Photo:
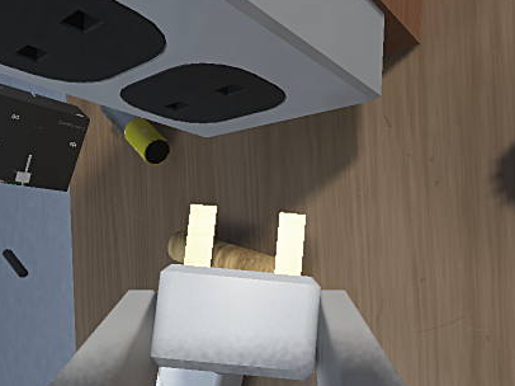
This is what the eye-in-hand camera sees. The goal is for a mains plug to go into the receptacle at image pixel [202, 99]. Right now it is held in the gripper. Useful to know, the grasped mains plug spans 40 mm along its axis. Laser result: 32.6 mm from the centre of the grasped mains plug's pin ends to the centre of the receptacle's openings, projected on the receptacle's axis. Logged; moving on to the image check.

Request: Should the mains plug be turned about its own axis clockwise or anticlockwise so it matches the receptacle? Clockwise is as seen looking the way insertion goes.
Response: anticlockwise
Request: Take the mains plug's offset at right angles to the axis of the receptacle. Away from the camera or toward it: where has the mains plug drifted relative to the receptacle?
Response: Toward it
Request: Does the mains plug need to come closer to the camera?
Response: No.
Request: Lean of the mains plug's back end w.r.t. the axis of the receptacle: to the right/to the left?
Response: left
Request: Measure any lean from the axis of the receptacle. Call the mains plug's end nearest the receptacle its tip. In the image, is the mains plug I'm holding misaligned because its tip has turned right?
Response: Yes
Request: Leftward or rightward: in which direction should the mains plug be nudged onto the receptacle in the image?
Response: Leftward
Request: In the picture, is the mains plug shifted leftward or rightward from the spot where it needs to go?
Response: It's shifted rightward.
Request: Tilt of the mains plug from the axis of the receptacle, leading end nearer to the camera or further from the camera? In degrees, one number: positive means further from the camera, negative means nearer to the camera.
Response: 10
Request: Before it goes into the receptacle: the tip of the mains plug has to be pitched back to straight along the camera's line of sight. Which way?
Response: Toward the lens
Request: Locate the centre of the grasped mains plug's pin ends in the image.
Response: (248, 210)
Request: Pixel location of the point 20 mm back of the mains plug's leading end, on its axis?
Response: (240, 288)
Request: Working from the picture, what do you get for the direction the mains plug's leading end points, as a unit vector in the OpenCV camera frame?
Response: [0.09, -0.99, 0.14]
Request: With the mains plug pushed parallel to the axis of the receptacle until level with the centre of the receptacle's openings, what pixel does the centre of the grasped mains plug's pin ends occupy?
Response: (252, 77)
